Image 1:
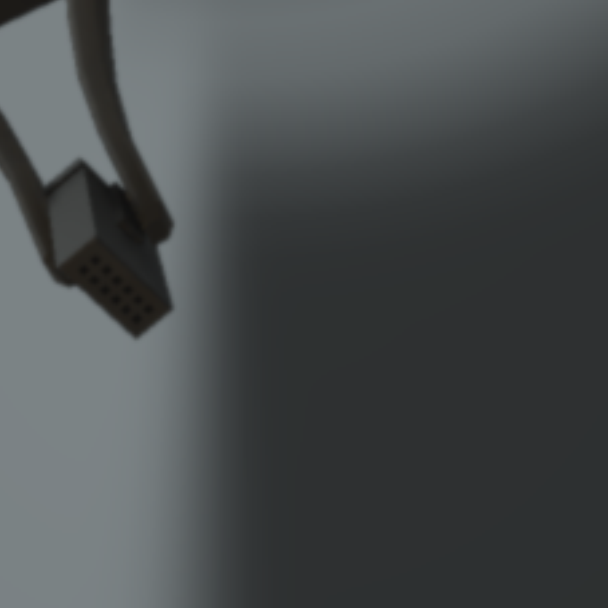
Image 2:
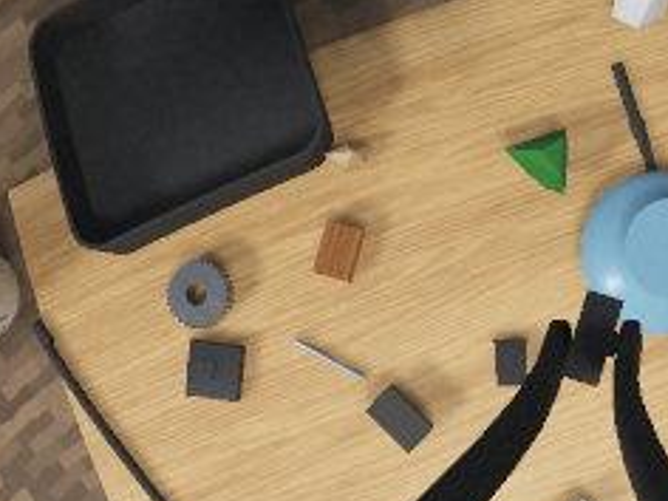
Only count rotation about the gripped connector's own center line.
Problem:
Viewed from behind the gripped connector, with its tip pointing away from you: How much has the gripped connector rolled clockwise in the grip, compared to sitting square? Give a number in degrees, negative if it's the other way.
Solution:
+17
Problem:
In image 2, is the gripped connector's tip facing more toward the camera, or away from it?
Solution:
away
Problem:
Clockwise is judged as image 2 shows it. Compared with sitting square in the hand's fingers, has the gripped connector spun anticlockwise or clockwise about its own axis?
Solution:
clockwise
